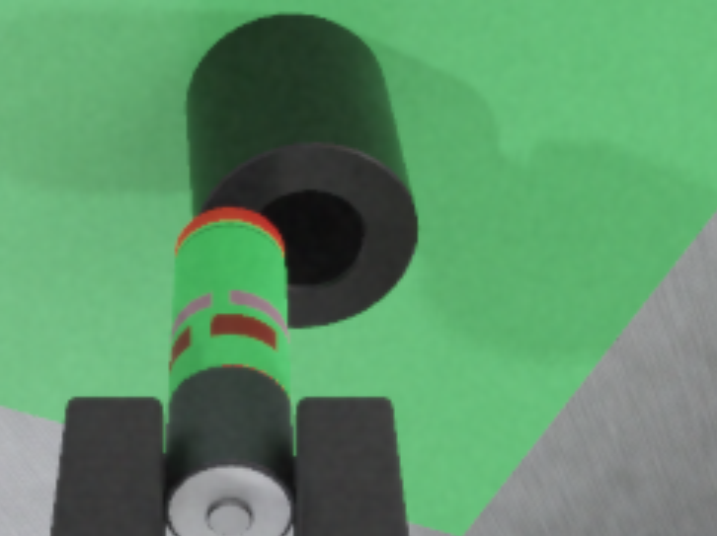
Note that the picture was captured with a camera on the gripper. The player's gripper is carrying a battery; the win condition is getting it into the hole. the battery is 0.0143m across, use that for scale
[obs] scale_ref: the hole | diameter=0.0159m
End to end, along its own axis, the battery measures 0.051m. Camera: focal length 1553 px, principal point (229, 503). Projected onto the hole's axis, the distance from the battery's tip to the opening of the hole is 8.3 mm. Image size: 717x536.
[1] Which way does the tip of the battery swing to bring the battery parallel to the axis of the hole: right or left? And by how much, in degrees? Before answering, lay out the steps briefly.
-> Tip at (229, 253)
50 mm back along its center line: (229, 512)
If it were straight, that would be at (253, 530)
The difference has a component of 21.1 px left
At about 9.32 px/mm, that's 21.1 / 9.32 = 2.3 mm
Its tail end leans asin(2.3 / 50) = 3° that way, so its tip points right
Answer: left, 3°

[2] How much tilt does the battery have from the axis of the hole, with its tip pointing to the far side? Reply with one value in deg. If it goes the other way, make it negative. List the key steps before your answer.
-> Tip at (229, 253)
50 mm back along its center line: (229, 512)
If it were straight, that would be at (253, 530)
The difference has a component of 19.7 px to the near side
At about 6.47 px/mm, that's 19.7 / 6.47 = 3.0 mm
Its tail end leans asin(3.0 / 50) = 3° that way, so its tip points to the far side
Answer: +3

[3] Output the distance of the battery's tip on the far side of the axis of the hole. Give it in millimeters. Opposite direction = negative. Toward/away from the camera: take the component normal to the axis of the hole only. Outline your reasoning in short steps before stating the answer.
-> Tip at (229, 253), hole at (306, 242)
Gap along the axis ≈ 8.3 mm
Pushed straight in, it lands at (226, 216)
Its miss has a component of 35.2 px to the near side
Scale that way ≈ 6.09 px/mm
Offset = 35.2 / 6.09 = 5.8 mm
Answer: -5.8
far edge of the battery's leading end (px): (235, 298)
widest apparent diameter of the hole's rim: 116 px
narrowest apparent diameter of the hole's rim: 94 px
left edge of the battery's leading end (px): (175, 258)
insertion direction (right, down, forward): [-0.05, -0.71, 0.70]
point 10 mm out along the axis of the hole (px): (312, 287)
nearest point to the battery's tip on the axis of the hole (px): (311, 279)
